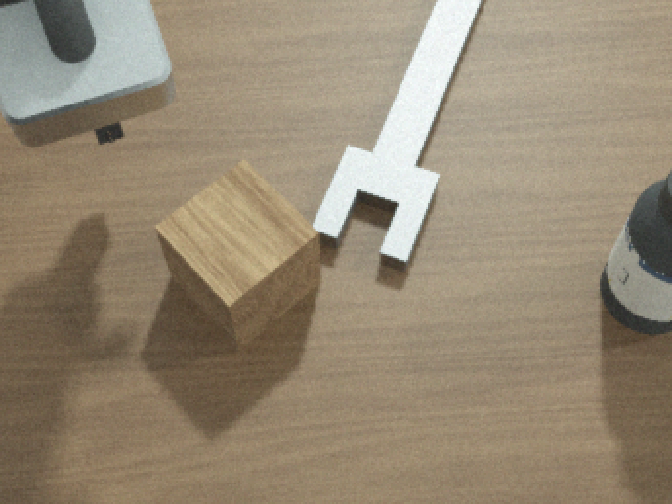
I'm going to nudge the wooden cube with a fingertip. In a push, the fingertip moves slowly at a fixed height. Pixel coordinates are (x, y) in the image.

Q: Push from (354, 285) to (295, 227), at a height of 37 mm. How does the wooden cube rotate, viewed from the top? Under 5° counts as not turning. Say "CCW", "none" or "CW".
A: CCW
